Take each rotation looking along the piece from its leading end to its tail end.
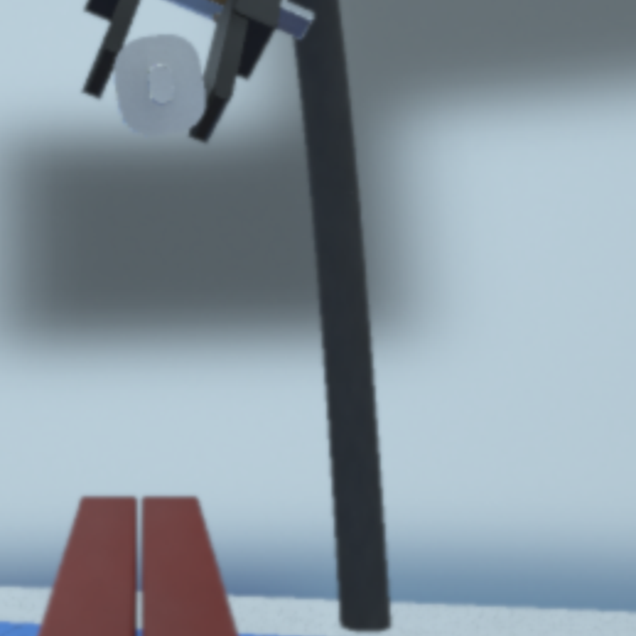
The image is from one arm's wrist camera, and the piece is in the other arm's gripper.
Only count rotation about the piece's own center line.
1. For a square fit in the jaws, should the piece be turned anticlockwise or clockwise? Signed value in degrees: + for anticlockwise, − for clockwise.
-31
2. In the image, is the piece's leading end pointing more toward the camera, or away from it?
Toward
